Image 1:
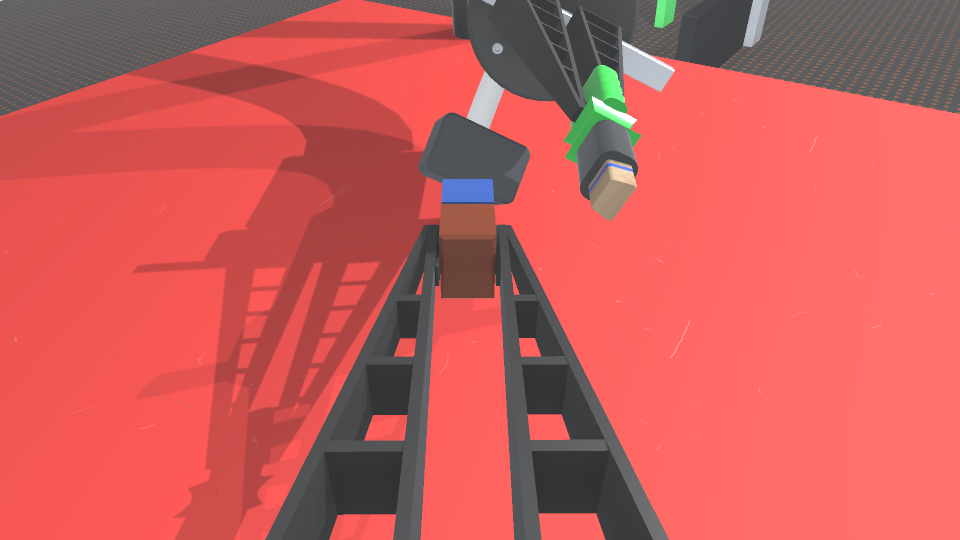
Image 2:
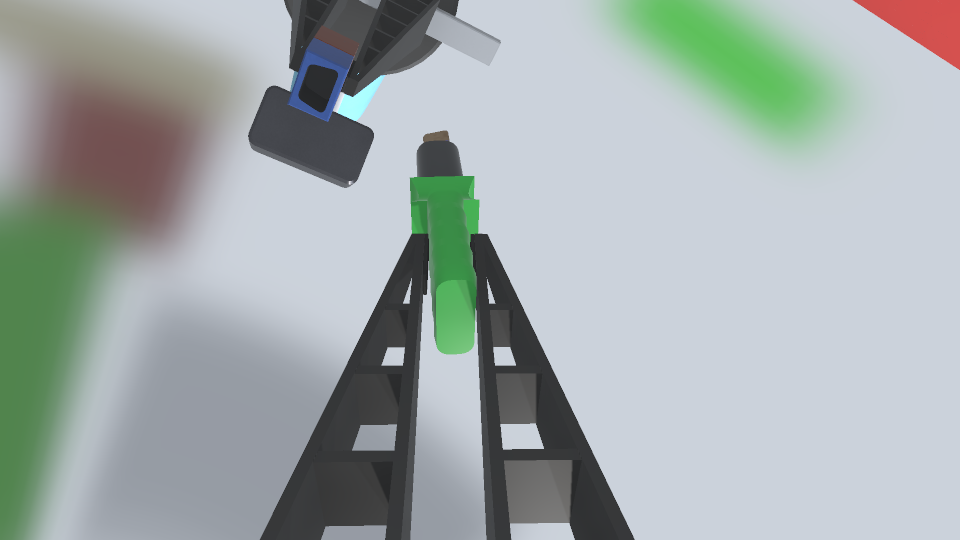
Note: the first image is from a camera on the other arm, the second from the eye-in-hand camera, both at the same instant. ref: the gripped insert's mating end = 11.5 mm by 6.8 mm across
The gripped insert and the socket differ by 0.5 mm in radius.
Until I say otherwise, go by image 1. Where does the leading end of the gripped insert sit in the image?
(612, 199)
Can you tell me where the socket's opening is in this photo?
(467, 208)
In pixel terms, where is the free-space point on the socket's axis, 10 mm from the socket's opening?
(467, 188)
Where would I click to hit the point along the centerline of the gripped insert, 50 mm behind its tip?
(596, 115)
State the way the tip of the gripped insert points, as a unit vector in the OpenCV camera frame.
[-0.08, 0.60, -0.80]
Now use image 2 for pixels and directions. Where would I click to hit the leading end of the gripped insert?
(435, 149)
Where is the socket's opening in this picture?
(317, 87)
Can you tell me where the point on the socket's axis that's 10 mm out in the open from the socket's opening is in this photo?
(310, 100)
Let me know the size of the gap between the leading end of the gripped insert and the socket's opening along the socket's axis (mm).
2.9 mm
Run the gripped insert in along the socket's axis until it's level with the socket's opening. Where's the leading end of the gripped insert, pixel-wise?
(436, 144)
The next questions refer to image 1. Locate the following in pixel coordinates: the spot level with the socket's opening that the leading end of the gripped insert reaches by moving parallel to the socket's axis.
(614, 205)
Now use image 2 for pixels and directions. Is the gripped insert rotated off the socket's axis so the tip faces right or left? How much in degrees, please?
left, 5.0 degrees
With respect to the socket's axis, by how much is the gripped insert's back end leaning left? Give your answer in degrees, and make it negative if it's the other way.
-5.0
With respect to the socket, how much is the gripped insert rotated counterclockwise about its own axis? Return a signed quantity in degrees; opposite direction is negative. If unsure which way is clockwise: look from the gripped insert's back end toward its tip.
+25.3
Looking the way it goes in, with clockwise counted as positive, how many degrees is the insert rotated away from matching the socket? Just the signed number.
-25.3
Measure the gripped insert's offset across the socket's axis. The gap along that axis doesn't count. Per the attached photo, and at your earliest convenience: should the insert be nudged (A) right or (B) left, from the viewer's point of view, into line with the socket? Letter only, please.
B
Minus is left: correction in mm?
-33.8 mm
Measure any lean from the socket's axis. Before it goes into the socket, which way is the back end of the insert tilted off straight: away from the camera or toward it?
The back end is tilted 1.7° away from the camera.
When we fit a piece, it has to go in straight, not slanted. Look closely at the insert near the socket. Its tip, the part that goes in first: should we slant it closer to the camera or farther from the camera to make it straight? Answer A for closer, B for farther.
B
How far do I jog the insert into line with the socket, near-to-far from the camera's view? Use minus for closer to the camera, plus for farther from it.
-6.0 mm
